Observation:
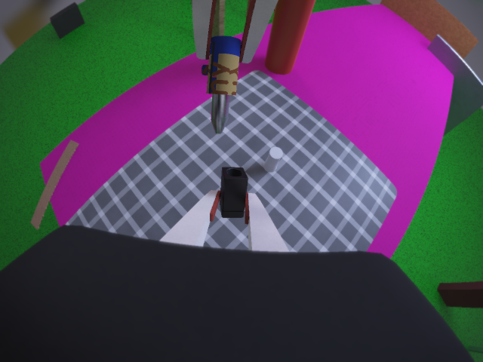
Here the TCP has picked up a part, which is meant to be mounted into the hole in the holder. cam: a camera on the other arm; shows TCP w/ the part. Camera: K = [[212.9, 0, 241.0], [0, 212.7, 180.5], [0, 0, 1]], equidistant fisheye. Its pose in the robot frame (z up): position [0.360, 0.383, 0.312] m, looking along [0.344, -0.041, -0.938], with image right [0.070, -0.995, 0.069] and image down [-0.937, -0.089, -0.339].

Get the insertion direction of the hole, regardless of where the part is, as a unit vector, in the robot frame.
[-0.72, 0.00, -0.69]
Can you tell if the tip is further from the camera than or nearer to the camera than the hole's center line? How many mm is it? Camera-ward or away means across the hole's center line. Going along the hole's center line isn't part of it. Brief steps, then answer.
Tip at (218, 132), hole at (234, 172)
Gap along the axis ≈ 26.5 mm
Pushed straight in, it lands at (215, 175)
Its miss has a component of 4.7 px nearer to the camera
Scale that way ≈ 0.6 px/mm
Offset = 4.7 / 0.6 = 7.8 mm
Final answer: 7.8 mm nearer
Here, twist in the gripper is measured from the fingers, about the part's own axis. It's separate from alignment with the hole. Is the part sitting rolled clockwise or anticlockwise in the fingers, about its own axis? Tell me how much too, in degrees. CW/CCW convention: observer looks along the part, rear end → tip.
19 degrees clockwise
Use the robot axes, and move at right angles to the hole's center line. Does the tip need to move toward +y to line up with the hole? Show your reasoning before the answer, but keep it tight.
Move to the right ≈ 11.4 mm, along [0.03, -1.00, -0.03]
Move further from the camera ≈ 7.8 mm, along [0.69, 0.04, -0.72]
y: 11.4 × -1.0 + 7.8 × 0.04 = -11.1 mm
Final answer: No
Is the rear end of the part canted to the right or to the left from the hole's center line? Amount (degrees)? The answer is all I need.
1 degree left
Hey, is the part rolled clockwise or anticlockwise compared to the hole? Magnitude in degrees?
19 degrees clockwise
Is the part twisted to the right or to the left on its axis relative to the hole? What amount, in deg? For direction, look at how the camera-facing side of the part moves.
19 degrees left
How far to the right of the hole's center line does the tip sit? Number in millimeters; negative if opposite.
-11.4
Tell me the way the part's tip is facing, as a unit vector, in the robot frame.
[-0.72, -0.01, -0.69]
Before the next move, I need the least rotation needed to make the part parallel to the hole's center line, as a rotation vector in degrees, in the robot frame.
[0, 0, 0]
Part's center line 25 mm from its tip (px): (221, 89)
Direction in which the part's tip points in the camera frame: [-0.09, 0.91, 0.40]
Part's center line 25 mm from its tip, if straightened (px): (222, 89)
